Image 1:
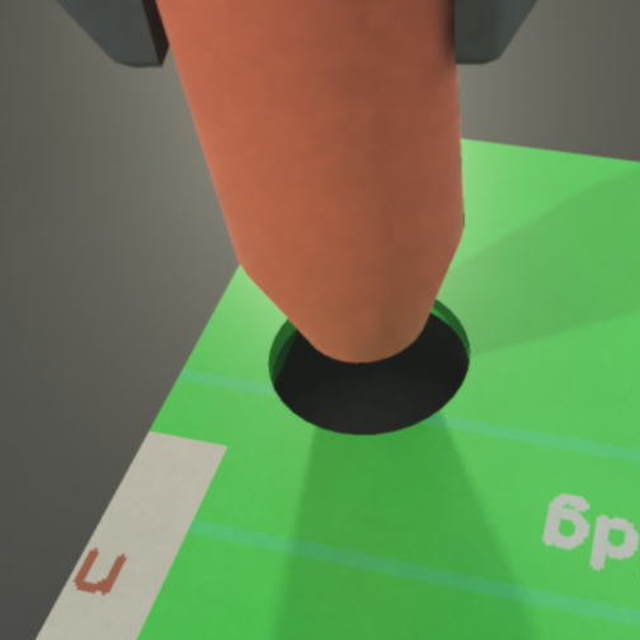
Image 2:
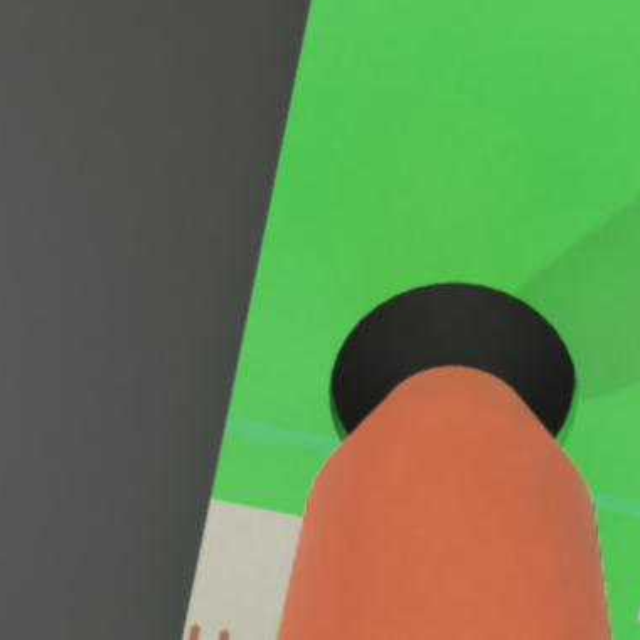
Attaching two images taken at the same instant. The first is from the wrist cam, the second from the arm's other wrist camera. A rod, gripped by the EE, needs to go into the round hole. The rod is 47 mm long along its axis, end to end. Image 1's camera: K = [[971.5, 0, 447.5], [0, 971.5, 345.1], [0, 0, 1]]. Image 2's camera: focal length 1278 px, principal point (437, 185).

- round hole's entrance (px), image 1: (369, 354)
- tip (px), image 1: (364, 312)
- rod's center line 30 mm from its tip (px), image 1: (323, 79)
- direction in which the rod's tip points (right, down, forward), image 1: [0.05, 0.62, 0.78]
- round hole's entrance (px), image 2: (453, 397)
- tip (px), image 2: (454, 435)
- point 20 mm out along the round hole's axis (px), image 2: (456, 521)
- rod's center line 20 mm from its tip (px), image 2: (447, 589)
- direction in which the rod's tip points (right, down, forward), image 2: [0.04, -0.37, 0.93]
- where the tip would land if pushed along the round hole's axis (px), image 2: (453, 397)
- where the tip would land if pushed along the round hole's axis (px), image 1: (369, 354)
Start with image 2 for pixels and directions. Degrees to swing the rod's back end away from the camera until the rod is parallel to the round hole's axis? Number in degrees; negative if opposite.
-3
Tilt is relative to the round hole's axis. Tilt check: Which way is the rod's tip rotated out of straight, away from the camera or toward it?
The tip is rotated 3° toward the camera.
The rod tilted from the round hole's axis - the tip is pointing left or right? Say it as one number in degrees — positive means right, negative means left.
2
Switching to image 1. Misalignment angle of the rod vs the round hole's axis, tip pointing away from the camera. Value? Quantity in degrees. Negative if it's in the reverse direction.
3
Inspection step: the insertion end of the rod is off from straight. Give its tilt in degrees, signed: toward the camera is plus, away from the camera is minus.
-3°
